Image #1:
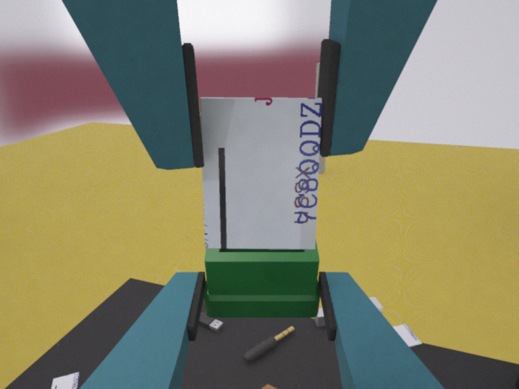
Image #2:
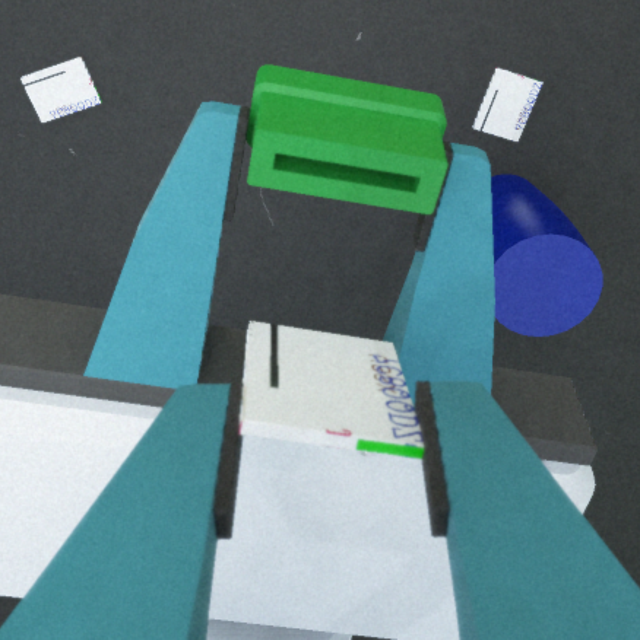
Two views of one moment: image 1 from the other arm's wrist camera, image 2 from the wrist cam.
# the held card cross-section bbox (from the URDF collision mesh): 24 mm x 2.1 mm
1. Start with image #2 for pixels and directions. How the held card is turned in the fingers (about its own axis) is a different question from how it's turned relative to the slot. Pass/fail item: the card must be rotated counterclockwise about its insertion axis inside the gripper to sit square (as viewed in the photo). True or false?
True

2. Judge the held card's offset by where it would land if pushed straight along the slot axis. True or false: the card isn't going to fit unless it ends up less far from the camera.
True

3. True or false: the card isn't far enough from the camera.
False

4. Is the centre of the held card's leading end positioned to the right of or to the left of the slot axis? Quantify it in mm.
Left, 4 mm

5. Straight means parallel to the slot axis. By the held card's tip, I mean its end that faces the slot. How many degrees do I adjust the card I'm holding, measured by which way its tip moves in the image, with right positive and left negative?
4°

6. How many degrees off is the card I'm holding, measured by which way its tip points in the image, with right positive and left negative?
-4°

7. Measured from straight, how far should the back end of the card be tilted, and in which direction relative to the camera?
19°, away from the camera
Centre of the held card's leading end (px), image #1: (260, 247)
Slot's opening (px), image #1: (261, 248)
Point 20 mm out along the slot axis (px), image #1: (261, 191)
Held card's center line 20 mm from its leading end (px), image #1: (260, 157)
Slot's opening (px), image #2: (346, 173)
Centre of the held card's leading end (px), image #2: (320, 337)
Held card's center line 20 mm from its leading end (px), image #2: (327, 395)
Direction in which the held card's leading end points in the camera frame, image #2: [-0.06, -0.26, 0.96]
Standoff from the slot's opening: 19 mm
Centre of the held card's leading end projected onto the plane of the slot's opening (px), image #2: (321, 267)
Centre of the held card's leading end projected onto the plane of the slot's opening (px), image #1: (260, 304)
